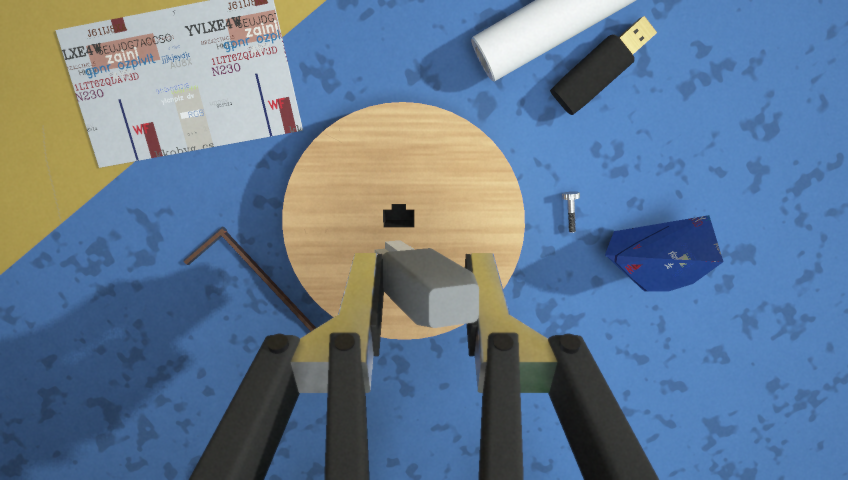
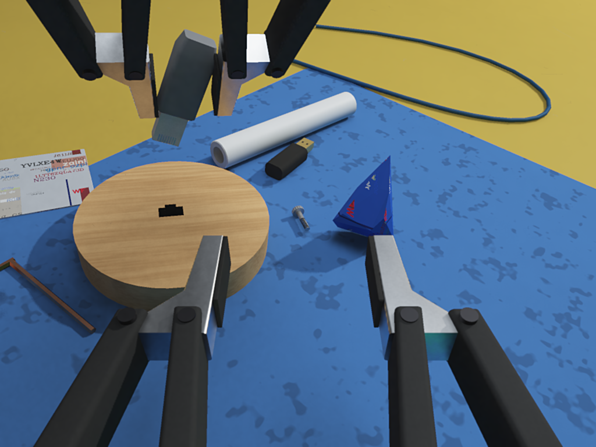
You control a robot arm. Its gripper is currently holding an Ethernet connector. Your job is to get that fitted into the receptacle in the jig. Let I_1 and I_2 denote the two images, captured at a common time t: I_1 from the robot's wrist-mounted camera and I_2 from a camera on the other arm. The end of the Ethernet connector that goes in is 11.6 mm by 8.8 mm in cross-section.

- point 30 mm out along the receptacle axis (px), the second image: (166, 162)
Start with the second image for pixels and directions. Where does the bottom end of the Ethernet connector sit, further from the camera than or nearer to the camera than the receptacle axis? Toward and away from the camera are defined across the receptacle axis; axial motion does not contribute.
nearer
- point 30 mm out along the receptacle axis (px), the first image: (394, 236)
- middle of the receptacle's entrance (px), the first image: (398, 218)
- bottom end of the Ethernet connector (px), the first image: (392, 258)
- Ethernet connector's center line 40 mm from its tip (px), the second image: (194, 56)
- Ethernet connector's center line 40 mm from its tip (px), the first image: (441, 296)
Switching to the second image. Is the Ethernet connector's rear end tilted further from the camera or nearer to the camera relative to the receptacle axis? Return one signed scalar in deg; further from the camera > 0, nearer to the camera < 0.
1
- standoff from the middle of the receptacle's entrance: 44.9 mm
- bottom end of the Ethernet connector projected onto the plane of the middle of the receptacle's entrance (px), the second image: (171, 216)
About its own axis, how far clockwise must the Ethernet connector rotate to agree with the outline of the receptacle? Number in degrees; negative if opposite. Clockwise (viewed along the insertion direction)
0
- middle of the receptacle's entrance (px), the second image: (171, 211)
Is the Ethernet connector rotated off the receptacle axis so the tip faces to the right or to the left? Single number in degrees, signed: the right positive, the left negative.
-21
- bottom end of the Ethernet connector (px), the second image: (164, 139)
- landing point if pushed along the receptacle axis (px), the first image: (399, 227)
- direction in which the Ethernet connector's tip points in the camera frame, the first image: [-0.35, -0.20, 0.91]
